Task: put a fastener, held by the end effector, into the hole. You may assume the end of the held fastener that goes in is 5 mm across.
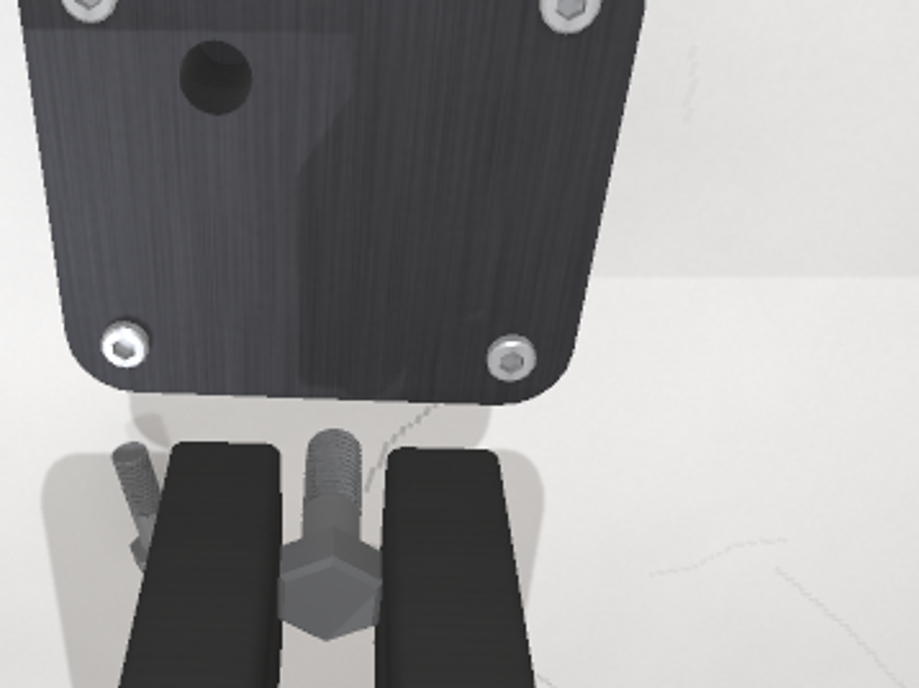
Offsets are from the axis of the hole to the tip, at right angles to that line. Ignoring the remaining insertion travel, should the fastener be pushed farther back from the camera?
No.
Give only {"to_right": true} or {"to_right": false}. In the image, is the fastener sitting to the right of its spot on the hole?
{"to_right": true}
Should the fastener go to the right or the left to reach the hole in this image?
The left
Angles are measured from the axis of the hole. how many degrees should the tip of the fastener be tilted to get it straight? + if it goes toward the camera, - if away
+1.6°
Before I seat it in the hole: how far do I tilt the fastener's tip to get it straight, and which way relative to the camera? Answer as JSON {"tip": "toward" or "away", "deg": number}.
{"tip": "toward", "deg": 1.6}
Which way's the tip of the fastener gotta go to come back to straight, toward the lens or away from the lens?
Toward
